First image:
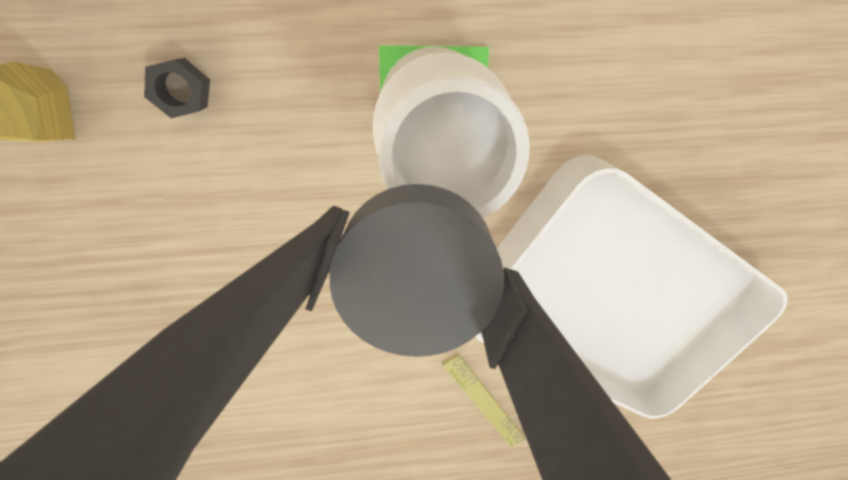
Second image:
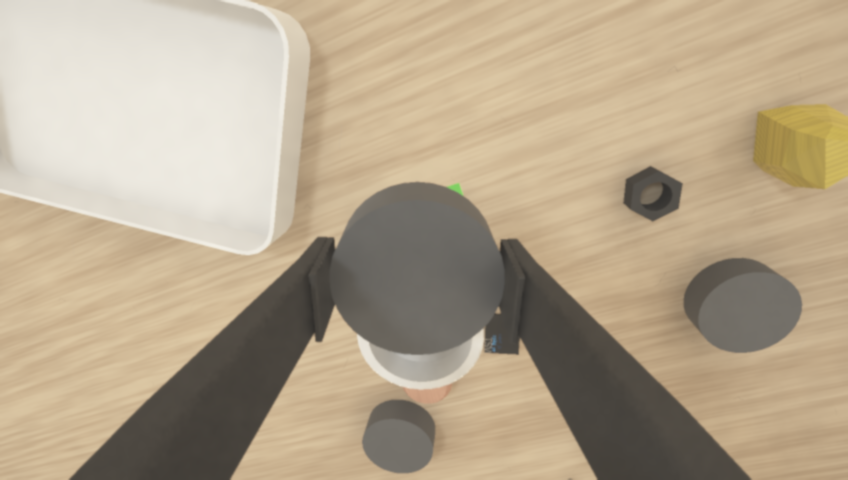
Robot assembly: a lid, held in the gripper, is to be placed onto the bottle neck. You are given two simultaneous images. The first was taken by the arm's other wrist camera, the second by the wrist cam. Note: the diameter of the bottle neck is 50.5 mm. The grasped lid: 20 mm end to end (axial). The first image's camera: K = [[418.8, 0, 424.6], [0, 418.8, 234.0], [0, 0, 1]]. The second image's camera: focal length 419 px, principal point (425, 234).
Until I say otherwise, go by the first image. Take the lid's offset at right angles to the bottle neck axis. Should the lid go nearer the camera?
Yes
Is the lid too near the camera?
No
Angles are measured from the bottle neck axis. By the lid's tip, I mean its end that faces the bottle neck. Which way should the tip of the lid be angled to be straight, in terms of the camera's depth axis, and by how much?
Toward the camera, 4°
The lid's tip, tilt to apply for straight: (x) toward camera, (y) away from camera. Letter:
x
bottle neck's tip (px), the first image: (454, 157)
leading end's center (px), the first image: (417, 257)
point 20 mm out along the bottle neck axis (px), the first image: (462, 176)
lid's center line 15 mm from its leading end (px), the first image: (417, 277)
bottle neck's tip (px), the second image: (419, 338)
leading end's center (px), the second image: (417, 255)
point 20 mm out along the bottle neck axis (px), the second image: (416, 371)
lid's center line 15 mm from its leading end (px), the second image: (417, 275)
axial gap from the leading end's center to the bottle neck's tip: 0.45 cm
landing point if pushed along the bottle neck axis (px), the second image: (418, 251)
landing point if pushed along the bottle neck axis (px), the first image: (416, 251)
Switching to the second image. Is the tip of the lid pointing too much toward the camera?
Yes
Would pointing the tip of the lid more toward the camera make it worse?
Yes
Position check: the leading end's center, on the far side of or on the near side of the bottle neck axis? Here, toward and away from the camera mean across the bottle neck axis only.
near side
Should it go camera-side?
No.
